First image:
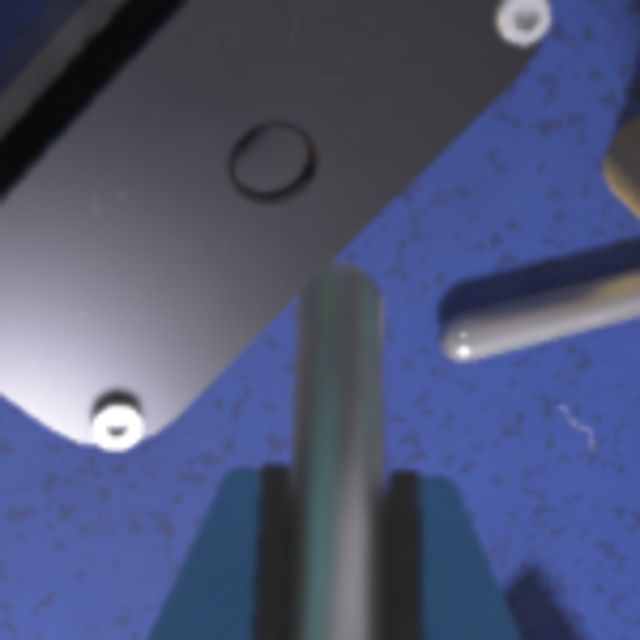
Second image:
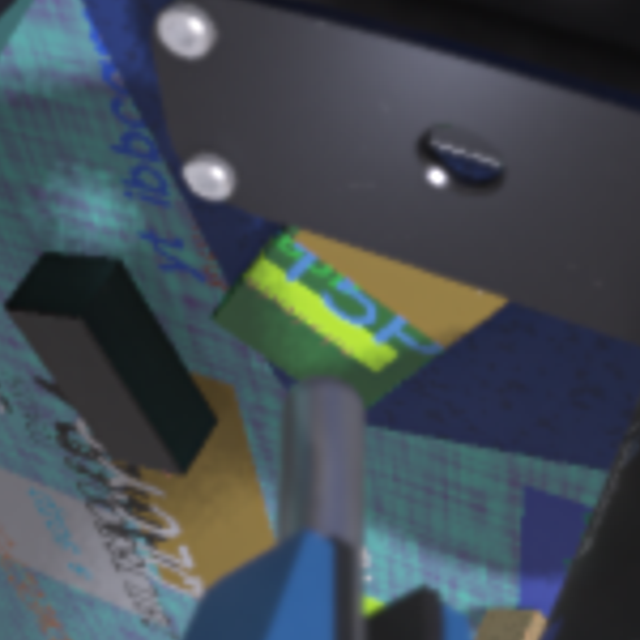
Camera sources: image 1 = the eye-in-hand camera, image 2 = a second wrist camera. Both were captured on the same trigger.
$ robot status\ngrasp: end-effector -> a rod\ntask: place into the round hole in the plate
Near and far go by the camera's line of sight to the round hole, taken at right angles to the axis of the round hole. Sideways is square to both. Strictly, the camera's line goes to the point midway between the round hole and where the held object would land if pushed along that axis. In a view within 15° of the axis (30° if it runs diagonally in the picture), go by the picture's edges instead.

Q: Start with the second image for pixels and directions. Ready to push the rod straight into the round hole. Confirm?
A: No. Swing the rod's tail end 21.4° left and 14.4° to the far side, pivoting on its tip. Shift the rod 1 mm right and 1 mm to the near side. Then push it straight in.
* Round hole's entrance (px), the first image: [273, 163]
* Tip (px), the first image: [340, 273]
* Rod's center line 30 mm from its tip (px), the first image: [336, 569]
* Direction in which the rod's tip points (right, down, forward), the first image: [0.03, -0.77, 0.64]
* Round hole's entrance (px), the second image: [460, 161]
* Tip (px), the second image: [323, 385]
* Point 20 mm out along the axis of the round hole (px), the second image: [381, 300]
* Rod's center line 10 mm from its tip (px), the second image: [321, 472]
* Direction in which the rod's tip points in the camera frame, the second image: [0.03, -0.77, 0.64]
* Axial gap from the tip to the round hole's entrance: 30 mm
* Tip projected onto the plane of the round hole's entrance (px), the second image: [450, 165]
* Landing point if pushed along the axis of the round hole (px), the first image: [273, 151]
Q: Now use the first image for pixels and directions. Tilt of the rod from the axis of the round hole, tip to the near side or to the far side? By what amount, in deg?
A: Near side, 14.4°
